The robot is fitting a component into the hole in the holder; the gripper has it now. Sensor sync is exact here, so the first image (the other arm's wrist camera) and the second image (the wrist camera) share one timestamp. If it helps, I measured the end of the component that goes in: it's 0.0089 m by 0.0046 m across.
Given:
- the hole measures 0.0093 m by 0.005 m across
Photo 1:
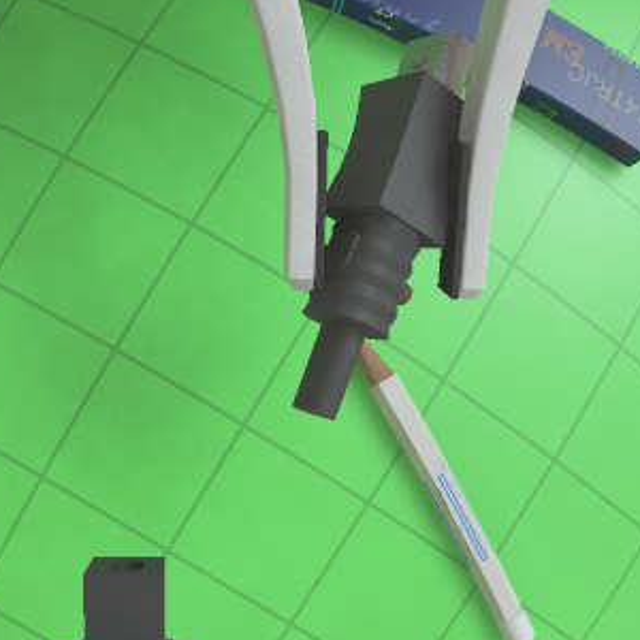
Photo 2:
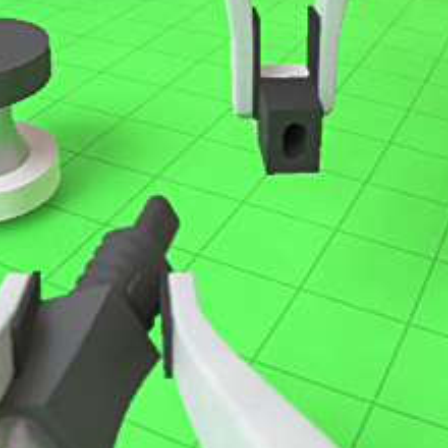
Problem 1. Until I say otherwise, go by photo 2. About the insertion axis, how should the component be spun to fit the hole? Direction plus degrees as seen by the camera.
CW 28.0°

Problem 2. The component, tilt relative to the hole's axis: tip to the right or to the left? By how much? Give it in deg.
19.6° right

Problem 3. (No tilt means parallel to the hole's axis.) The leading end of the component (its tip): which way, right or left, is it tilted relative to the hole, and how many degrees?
Right, 19.6°

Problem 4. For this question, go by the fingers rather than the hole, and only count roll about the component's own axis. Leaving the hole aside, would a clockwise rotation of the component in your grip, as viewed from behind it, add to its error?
No

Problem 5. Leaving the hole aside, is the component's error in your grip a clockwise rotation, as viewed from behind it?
No

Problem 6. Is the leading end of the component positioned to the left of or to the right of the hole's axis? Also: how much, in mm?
29 mm left

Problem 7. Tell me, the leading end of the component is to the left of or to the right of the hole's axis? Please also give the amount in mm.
29 mm left
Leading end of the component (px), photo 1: (313, 413)
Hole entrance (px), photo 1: (126, 565)
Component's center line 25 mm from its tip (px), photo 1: (364, 268)
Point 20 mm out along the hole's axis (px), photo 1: (125, 438)
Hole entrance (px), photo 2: (294, 142)
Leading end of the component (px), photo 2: (164, 212)
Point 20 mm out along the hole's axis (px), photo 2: (311, 193)
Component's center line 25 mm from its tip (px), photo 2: (118, 298)
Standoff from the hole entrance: 24 mm
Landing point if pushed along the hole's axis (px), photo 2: (161, 147)
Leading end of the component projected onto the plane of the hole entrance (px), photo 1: (309, 565)

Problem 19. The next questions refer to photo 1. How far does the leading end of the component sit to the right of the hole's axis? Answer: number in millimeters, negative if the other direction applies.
29

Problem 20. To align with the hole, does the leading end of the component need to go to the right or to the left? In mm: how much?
29 mm left
